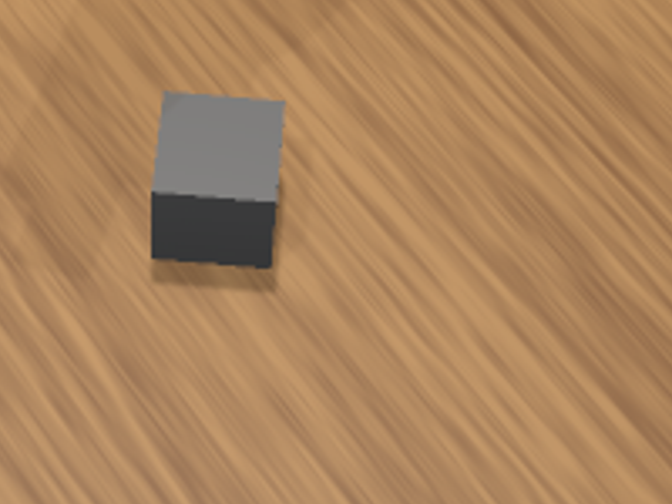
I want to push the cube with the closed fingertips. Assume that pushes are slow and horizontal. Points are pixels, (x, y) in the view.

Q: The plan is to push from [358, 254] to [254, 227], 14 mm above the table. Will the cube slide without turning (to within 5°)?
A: No.
